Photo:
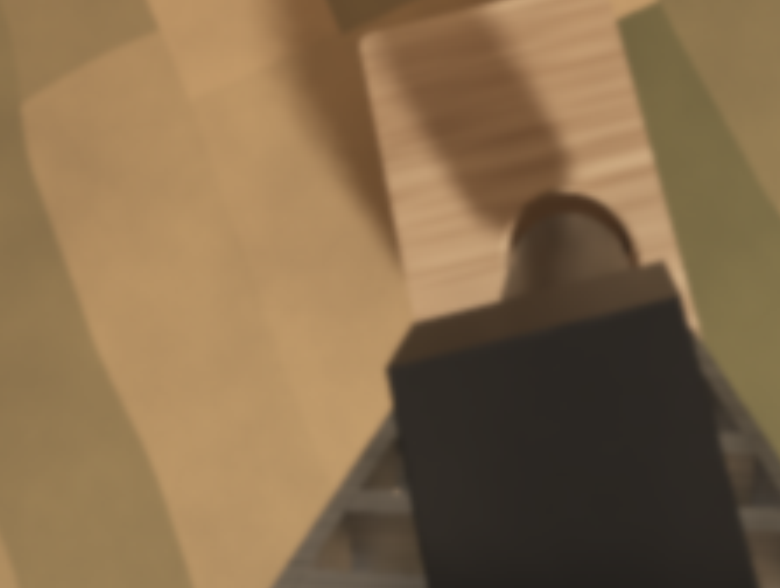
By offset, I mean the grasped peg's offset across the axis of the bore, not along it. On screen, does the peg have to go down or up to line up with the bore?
Up
